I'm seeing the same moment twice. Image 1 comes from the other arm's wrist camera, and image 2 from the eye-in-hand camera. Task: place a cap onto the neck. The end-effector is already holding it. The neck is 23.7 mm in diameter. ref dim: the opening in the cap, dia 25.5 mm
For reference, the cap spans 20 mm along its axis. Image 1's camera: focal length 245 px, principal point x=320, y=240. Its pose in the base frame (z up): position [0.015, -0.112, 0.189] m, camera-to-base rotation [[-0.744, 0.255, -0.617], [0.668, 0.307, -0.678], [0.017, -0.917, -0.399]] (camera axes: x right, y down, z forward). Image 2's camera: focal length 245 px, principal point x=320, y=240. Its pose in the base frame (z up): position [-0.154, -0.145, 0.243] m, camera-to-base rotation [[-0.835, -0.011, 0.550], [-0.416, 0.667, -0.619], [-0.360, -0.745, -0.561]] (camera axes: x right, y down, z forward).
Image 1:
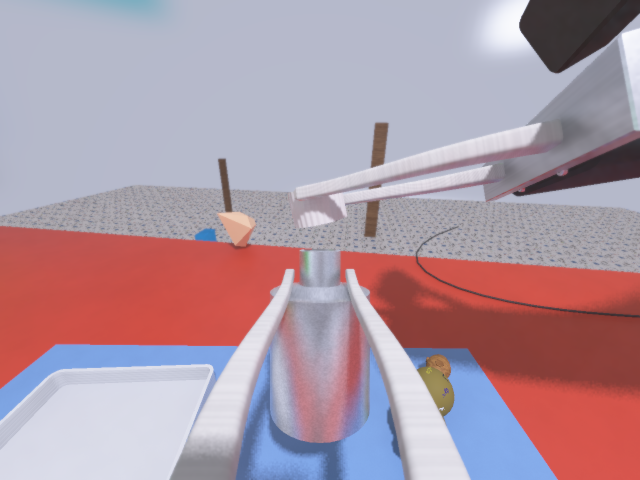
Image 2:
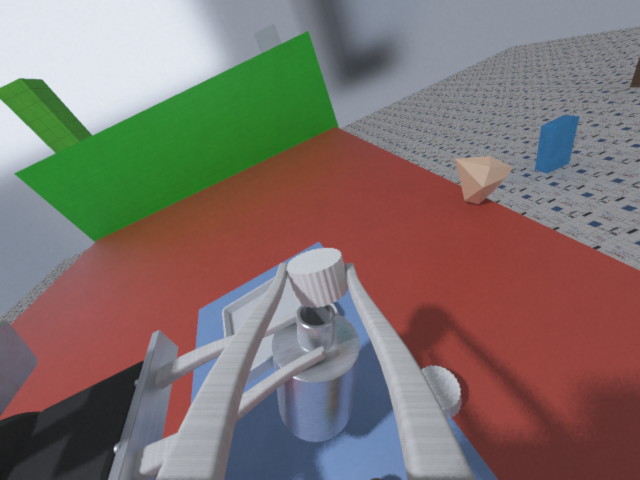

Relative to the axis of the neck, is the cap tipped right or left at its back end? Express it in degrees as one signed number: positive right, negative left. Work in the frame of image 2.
-14
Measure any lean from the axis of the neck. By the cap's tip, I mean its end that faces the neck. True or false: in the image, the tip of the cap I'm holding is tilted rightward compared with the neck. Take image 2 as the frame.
True
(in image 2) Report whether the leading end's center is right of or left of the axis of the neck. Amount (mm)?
Right, 4 mm
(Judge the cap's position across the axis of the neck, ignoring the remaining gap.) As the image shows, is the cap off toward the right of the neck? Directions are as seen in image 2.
Yes
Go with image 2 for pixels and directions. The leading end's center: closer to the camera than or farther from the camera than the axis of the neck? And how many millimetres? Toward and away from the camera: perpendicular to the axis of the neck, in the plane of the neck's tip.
Farther, 1 mm
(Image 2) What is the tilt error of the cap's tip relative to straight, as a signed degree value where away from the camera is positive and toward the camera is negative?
-8°
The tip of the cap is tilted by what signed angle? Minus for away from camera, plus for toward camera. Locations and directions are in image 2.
+8°
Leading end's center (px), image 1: x=320, y=221
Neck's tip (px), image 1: x=319, y=249
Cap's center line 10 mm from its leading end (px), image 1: x=317, y=204
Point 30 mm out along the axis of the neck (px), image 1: x=319, y=197
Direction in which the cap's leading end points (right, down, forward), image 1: [0.22, 0.96, 0.19]
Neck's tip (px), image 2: x=315, y=313
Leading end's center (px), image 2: x=322, y=290
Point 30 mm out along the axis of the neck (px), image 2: x=316, y=272
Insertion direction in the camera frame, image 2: [-0.01, 0.89, 0.47]
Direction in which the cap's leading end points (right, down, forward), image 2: [0.24, 0.92, 0.32]
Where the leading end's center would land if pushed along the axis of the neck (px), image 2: x=321, y=312
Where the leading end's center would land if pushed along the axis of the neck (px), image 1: x=320, y=249
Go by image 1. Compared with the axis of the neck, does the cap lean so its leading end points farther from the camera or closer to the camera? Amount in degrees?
Farther, 11 degrees
